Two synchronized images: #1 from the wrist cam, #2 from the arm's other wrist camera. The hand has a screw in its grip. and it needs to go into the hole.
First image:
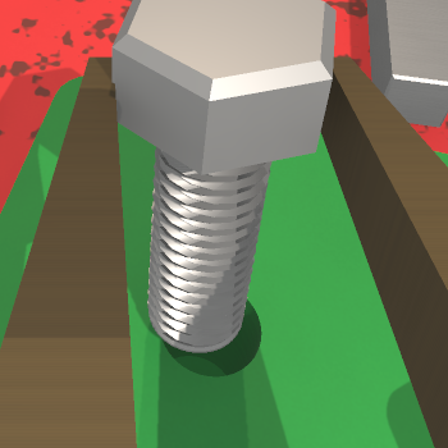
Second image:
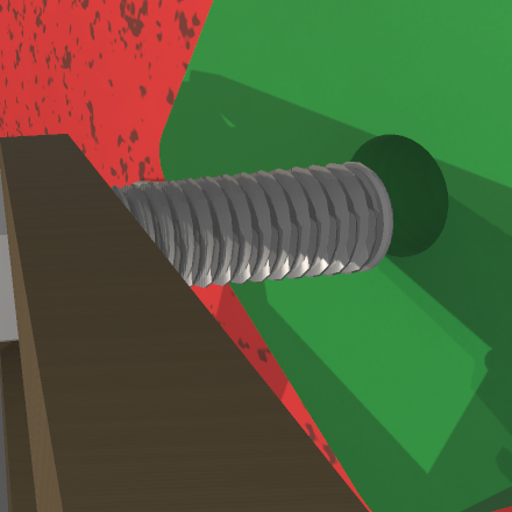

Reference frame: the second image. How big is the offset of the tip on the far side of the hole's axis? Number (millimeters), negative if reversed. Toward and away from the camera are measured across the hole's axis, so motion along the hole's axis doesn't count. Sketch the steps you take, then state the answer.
The second image: tip at (358, 217), hole at (392, 196)
The first image: tip at (194, 313), hole at (210, 326)
Let g be the gap along the axis, d the offset away from the second image's camera, and s the offset downward in the second image
s ≈ 2.4 mm
In the second image it looks 5.5 mm out along the axis: 0.74 g + 0.67 d - 0.01 s = 5.5
In the first image it looks -3.7 mm across the axis (right is positive): -0.86 d - 0.52 s = -3.7
Solving: g = 4.9 mm, d = 2.9 mm
Final answer: +2.9
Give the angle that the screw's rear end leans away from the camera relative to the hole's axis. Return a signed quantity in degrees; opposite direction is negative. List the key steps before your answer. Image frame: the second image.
Tip at (358, 217)
30 mm back along its center line: (188, 233)
If it were straight, that would be at (202, 248)
The difference has a component of 12.6 px further from the camera
At about 3.08 px/mm, that's 12.6 / 3.08 = 4.1 mm
Its rear end leans asin(4.1 / 30) = 8° that way, so its tip points nearer to the camera
Final answer: +8
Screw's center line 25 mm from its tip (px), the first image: (204, 232)
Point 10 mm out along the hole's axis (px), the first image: (215, 304)
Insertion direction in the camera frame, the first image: [0.01, 0.66, 0.75]
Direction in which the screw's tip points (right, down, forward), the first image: [0.02, 0.78, 0.63]
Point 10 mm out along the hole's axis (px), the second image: (340, 206)
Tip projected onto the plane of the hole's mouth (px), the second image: (382, 212)
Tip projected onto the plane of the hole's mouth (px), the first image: (192, 324)
